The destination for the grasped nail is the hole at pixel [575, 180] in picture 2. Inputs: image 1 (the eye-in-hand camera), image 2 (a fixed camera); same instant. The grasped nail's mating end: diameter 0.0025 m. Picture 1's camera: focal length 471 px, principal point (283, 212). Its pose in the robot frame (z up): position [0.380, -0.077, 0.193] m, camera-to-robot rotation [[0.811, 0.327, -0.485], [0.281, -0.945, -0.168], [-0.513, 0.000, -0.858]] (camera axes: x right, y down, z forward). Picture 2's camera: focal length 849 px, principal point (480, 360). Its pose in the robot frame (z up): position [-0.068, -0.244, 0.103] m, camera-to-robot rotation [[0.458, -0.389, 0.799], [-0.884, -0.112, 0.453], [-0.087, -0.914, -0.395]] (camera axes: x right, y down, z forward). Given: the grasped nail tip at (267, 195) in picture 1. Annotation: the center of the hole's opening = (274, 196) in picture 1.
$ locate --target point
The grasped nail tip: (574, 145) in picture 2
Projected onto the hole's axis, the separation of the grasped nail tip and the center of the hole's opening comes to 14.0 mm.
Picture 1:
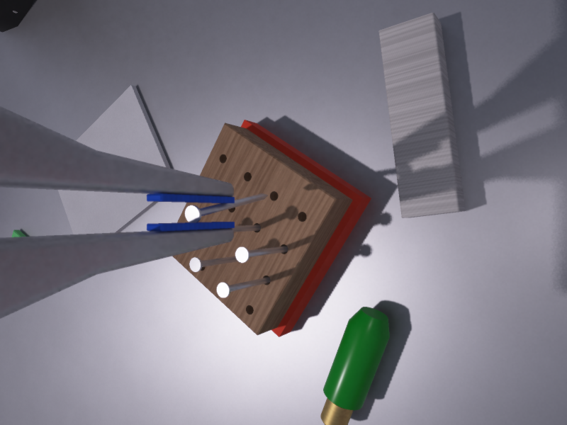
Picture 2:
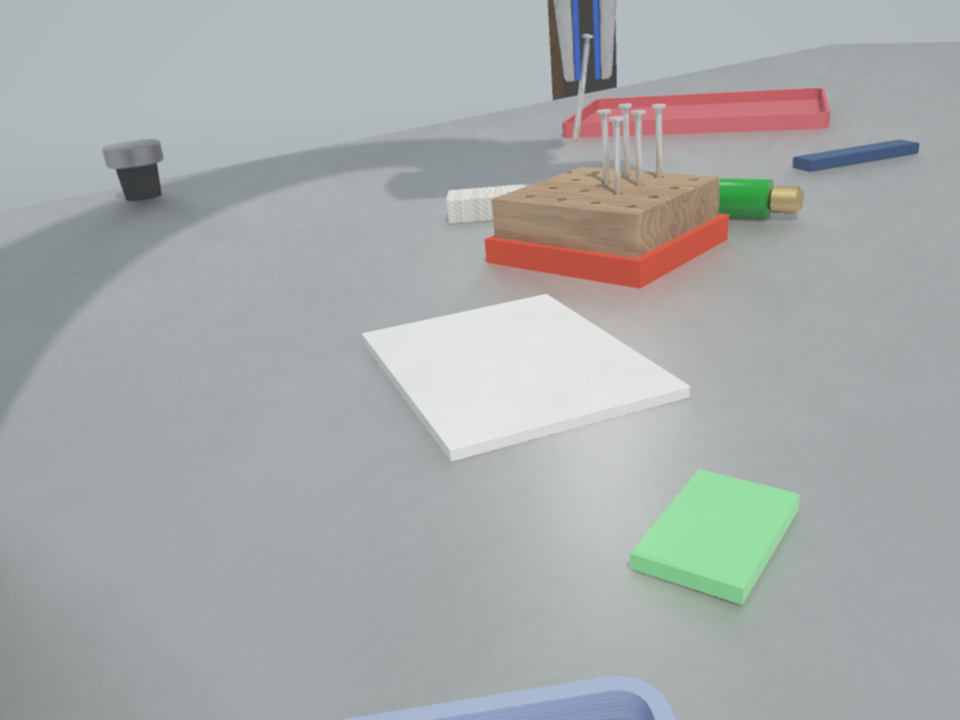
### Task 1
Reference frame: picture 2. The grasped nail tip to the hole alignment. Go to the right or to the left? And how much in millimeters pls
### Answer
0.5 mm left

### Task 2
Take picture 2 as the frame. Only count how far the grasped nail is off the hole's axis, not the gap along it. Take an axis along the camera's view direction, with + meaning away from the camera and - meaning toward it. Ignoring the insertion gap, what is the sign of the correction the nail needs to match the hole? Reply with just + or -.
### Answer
-
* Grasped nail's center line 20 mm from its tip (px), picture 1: (238, 202)
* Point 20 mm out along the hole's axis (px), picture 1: (246, 194)
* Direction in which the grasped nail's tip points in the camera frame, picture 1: [0.48, -0.16, 0.86]
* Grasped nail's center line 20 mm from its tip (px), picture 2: (580, 97)
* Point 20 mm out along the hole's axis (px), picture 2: (573, 133)
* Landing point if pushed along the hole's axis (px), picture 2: (576, 177)
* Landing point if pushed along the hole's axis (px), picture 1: (285, 196)

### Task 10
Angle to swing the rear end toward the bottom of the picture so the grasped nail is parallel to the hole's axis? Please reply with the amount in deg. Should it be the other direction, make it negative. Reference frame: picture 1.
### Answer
-9

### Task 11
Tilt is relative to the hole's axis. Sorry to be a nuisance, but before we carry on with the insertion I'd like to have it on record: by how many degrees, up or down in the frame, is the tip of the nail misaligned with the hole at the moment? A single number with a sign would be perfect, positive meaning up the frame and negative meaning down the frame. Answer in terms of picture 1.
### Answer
+9°
